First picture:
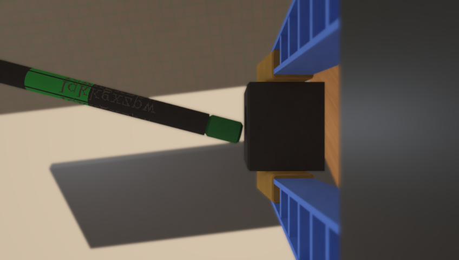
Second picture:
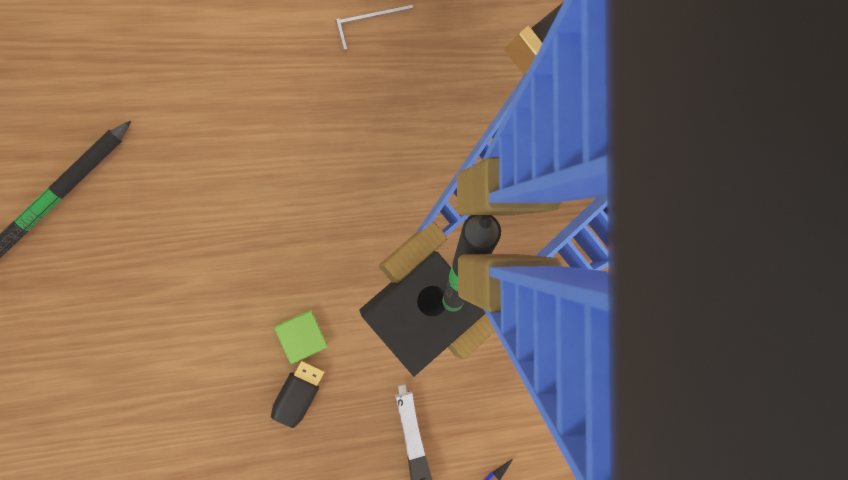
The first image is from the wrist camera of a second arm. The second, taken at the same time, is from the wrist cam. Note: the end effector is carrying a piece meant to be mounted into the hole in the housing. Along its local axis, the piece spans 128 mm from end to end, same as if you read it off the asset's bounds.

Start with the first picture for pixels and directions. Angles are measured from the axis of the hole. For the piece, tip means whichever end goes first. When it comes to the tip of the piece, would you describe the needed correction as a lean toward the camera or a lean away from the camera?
Toward
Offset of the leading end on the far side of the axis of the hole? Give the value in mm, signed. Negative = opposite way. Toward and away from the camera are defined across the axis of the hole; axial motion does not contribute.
-5.9
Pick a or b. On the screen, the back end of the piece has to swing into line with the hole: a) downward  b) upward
a
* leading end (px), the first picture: (241, 133)
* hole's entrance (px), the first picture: (245, 120)
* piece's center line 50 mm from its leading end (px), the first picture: (106, 98)
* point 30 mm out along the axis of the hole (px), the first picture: (167, 120)
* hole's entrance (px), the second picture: (432, 301)
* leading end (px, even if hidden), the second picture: (453, 301)
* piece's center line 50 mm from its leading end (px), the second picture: (461, 281)
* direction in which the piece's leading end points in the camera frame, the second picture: [-0.01, 0.22, 0.97]
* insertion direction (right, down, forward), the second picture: [-0.15, 0.00, 0.99]
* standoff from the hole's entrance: 2.0 mm
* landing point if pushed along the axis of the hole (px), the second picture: (452, 300)
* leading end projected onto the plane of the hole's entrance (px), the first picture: (246, 133)
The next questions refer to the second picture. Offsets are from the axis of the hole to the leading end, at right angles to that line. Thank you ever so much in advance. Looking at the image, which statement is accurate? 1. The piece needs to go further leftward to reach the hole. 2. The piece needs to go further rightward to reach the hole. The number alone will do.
1
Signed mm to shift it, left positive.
7.6 mm
